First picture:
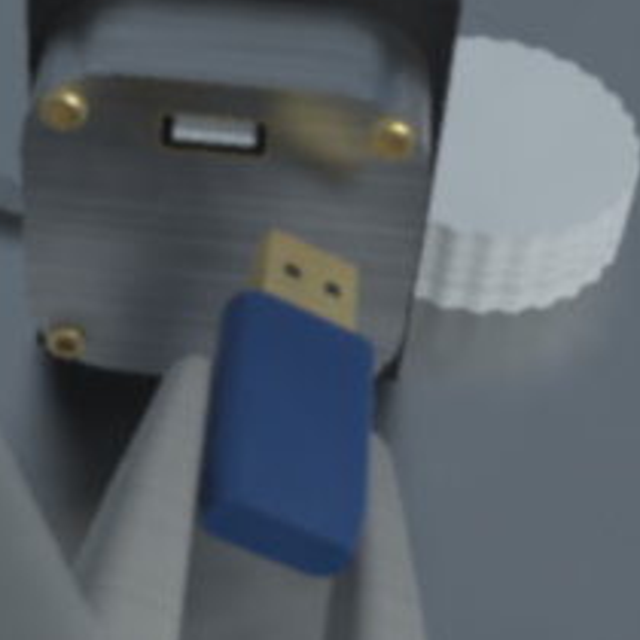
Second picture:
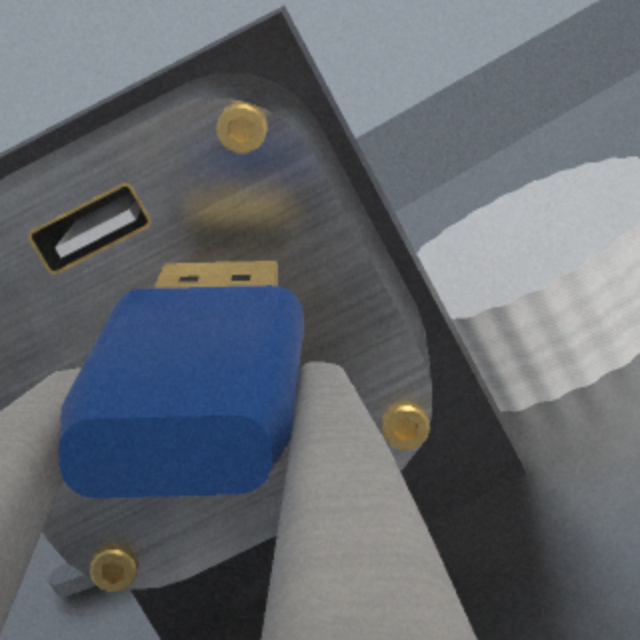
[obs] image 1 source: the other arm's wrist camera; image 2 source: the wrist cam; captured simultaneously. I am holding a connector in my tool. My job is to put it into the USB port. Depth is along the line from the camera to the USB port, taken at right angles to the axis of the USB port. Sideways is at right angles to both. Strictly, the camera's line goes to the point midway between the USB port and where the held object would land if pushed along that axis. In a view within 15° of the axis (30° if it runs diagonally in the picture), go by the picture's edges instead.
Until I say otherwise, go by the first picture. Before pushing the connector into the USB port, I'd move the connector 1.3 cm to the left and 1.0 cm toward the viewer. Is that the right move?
No. Turn the connector 26 degrees anticlockwise, as seen from its back end. Then make that move, and guide it straight in.
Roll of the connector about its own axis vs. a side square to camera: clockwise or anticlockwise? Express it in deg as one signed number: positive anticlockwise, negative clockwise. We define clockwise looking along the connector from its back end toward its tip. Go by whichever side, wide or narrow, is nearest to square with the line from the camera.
-27
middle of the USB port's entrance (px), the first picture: x=213, y=135
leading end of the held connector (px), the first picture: x=305, y=258
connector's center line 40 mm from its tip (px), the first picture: x=277, y=531
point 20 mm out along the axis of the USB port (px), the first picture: x=194, y=252
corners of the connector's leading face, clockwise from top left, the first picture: x=271, y=225, x=359, y=266, x=339, y=289, x=252, y=249
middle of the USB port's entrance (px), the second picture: x=89, y=228
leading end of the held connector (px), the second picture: x=221, y=281
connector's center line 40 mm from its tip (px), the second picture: x=167, y=449
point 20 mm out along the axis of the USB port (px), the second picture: x=48, y=287
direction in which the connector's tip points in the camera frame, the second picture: [-0.02, -0.21, 0.98]
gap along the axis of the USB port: 0.9 cm
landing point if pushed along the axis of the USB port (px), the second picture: x=229, y=257
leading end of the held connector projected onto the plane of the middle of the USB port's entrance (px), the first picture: x=310, y=209
